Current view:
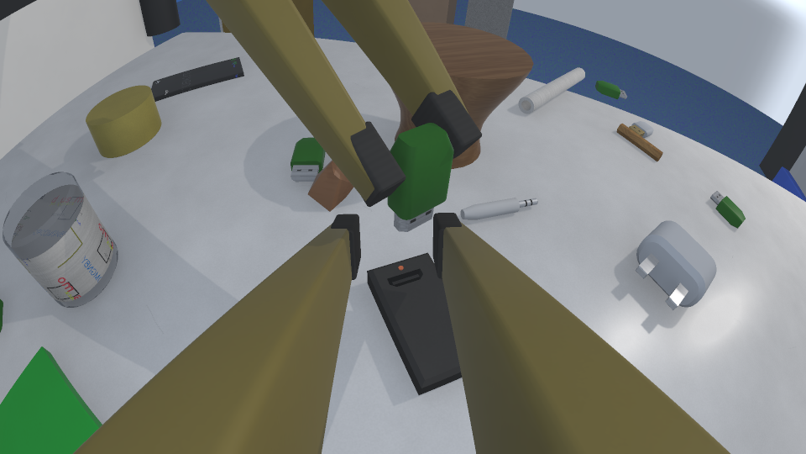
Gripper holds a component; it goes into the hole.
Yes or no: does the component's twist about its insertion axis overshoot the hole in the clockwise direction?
No
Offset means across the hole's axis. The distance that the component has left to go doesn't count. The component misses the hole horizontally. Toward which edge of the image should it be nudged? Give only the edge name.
left
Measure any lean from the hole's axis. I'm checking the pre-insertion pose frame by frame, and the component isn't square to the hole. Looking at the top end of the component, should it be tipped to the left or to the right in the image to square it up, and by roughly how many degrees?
To the right, about 2°
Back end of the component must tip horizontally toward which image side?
Right
